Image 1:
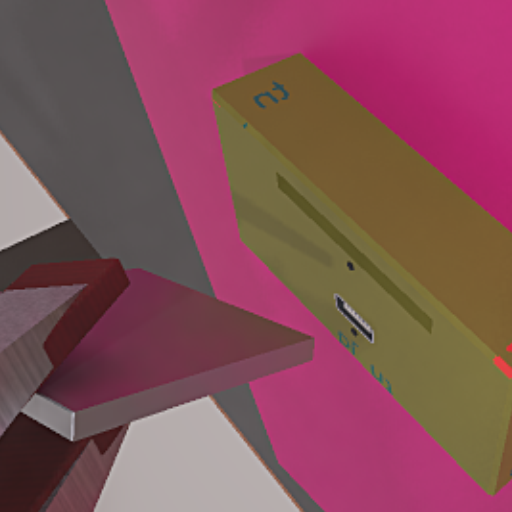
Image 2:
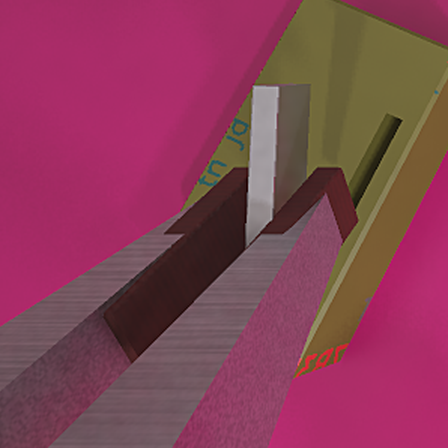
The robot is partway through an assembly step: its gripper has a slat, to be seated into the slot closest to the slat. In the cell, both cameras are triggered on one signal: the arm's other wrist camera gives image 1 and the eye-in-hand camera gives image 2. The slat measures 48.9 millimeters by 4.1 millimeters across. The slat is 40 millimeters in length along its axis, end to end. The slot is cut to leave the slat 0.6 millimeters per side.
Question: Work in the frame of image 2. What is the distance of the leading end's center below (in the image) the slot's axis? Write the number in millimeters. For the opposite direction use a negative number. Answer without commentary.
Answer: -2.1

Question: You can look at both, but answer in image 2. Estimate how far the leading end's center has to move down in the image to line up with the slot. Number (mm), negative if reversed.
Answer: +2.1

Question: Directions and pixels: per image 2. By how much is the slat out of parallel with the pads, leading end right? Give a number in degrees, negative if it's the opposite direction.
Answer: -23.9

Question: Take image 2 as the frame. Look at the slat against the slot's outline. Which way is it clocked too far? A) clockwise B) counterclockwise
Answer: B

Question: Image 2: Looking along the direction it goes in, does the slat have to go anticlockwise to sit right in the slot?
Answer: No

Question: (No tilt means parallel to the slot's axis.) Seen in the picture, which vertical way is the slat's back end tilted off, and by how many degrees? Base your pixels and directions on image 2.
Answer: Down, 9.8°

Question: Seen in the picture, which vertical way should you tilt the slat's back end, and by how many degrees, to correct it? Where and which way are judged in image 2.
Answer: Up, 9.8°

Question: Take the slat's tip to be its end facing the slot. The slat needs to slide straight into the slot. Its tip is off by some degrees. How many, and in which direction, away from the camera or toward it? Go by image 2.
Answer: 27.6 degrees, away from the camera.

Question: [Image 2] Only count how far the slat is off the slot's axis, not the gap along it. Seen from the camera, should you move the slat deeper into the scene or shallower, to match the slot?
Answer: Deeper

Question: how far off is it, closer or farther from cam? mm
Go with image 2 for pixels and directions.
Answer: closer, 2.0 mm
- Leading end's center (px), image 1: (220, 310)
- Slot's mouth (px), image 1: (350, 249)
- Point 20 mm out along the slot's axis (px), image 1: (261, 303)
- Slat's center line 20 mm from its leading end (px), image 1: (111, 336)
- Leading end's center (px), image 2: (296, 187)
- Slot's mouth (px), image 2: (350, 199)
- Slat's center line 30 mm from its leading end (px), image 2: (270, 212)
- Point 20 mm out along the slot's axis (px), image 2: (303, 197)
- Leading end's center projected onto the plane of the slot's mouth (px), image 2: (358, 192)
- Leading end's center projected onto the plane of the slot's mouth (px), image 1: (342, 237)
